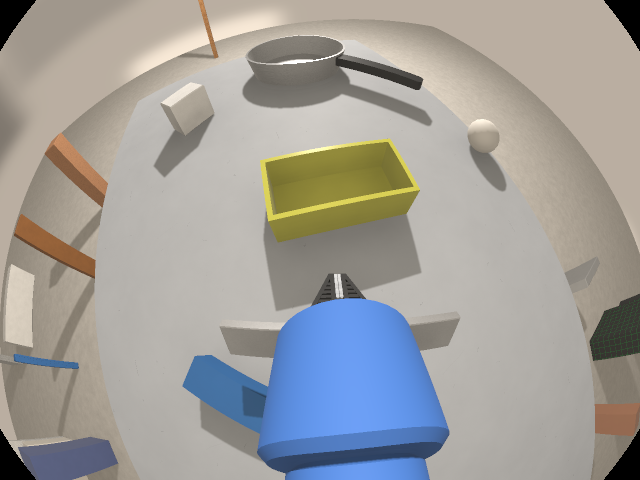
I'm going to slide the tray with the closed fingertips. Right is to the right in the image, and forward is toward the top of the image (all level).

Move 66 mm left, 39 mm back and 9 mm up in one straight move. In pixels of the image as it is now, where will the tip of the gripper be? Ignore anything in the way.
[238, 328]

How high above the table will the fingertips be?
21 mm

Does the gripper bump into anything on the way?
No

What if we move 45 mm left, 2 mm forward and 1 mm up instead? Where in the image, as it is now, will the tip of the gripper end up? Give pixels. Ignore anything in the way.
[275, 275]

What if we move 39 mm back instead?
[337, 332]
